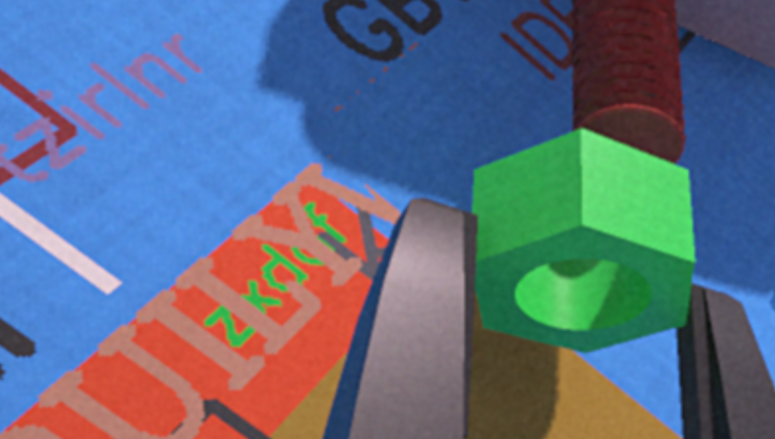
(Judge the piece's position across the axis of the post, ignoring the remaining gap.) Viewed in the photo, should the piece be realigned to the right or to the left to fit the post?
Right

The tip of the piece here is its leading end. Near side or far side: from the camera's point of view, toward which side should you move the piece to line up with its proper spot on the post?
Far side

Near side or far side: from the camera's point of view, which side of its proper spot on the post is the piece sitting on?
Near side

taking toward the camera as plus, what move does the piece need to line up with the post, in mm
-4 mm
